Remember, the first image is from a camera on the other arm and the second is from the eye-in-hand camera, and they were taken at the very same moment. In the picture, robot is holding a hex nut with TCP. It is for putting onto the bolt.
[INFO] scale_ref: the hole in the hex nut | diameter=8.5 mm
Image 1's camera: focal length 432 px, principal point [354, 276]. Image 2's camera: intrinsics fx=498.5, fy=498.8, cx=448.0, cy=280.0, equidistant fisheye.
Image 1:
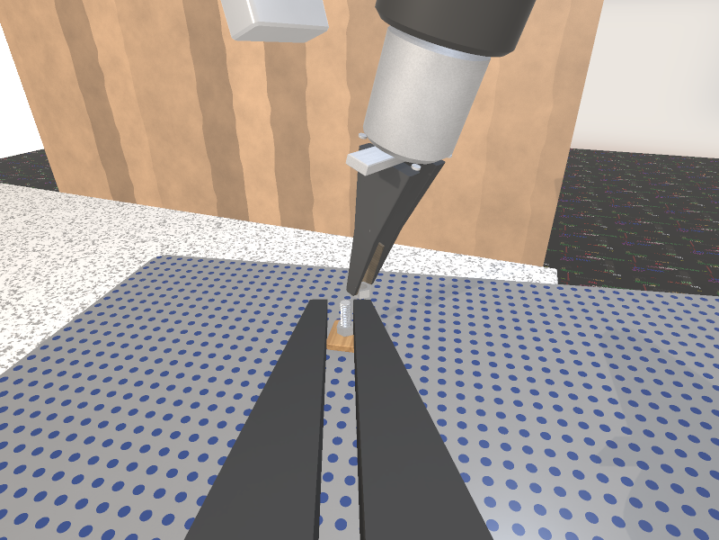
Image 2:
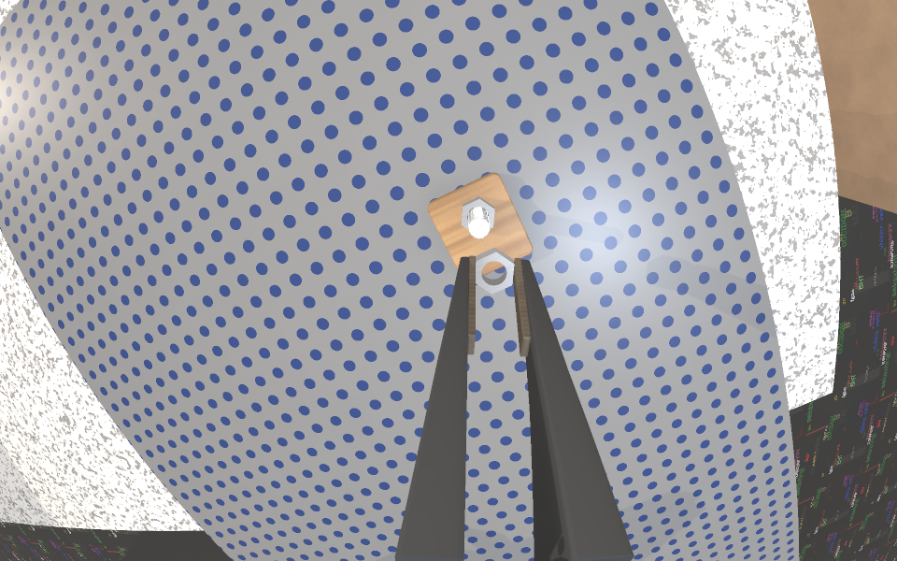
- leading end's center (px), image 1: [361, 294]
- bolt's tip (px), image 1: [345, 302]
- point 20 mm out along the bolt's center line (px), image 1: [344, 279]
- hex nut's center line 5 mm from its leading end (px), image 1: [361, 288]
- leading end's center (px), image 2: [493, 267]
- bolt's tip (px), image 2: [479, 228]
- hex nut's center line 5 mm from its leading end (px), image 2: [493, 271]
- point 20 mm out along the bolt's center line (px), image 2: [480, 241]
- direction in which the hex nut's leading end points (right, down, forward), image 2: [0.04, -0.31, 0.95]
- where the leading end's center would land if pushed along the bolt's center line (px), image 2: [491, 260]
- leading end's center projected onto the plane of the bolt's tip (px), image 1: [361, 304]

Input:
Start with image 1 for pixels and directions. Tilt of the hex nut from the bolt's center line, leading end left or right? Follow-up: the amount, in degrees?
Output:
0 degrees

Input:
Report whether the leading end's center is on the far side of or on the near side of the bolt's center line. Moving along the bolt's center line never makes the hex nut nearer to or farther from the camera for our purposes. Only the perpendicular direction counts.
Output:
near side

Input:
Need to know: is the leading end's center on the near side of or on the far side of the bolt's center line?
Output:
near side
